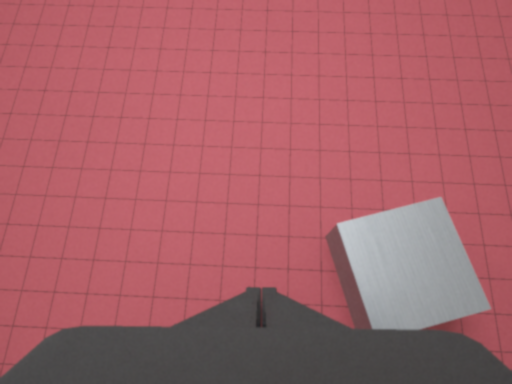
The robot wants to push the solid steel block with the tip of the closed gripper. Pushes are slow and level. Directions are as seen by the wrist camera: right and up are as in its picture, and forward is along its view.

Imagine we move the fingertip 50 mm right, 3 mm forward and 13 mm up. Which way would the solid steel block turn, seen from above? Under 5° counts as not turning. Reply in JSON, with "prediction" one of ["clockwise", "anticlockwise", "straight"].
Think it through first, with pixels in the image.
The push goes from (261, 305) to (383, 271).
In the image, it goes mostly right.
The center of mass is at (397, 268).
The push's line passes through the center of mass.
Pushing right, through the center of mass, slides it with almost no turn.
Answer: {"prediction": "straight"}
